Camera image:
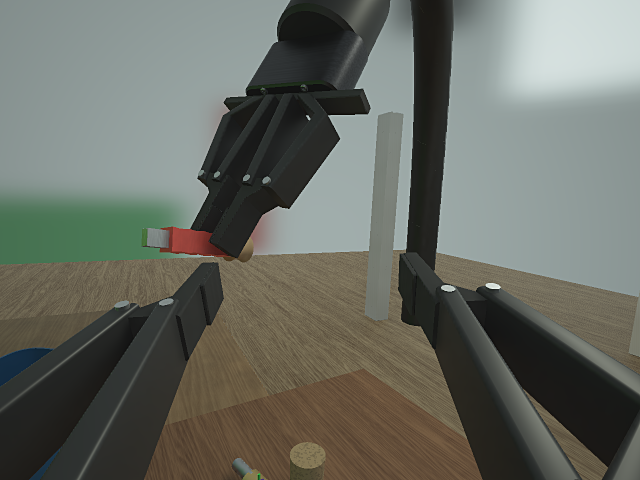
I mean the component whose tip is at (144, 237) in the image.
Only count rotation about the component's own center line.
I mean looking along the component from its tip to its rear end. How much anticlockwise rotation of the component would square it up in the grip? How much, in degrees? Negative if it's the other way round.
-14
